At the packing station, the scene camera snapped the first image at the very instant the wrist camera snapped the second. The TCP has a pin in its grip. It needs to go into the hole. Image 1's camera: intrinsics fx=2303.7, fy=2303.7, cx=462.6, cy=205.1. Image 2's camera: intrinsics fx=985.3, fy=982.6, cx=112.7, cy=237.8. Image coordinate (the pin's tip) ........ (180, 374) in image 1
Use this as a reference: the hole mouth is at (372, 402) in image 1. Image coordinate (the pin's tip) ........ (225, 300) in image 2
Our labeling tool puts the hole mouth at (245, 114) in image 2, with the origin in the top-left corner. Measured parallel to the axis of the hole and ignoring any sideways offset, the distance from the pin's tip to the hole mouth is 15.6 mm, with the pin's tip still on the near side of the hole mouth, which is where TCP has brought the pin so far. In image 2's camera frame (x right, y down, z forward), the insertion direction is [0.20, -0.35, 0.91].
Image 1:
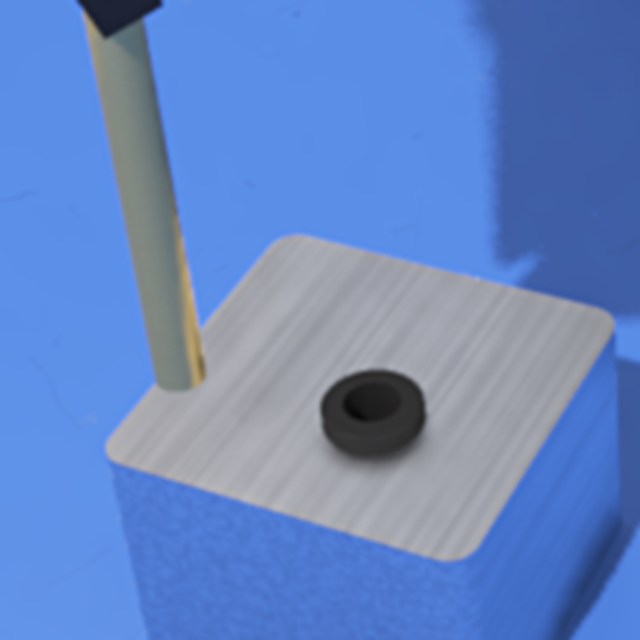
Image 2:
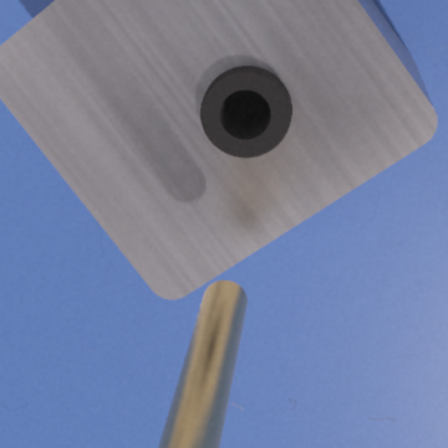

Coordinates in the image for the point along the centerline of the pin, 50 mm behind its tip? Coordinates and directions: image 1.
(118, 43)
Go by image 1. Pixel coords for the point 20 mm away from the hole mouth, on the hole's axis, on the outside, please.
(358, 286)
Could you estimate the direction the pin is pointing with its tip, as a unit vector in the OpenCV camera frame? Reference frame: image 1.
[0.07, 0.79, 0.61]
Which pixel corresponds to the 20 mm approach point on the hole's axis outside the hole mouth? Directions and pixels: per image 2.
(233, 149)
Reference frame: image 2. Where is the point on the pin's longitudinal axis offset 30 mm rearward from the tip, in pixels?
(200, 400)
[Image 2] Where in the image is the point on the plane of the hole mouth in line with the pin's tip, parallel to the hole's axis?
(234, 262)
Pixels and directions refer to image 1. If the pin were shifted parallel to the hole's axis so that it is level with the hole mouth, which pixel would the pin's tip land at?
(197, 464)
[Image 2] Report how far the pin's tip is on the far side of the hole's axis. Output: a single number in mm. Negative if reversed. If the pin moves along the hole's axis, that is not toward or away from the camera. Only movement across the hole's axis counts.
24
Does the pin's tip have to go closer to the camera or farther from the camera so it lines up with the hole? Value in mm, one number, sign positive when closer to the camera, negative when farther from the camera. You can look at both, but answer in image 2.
24
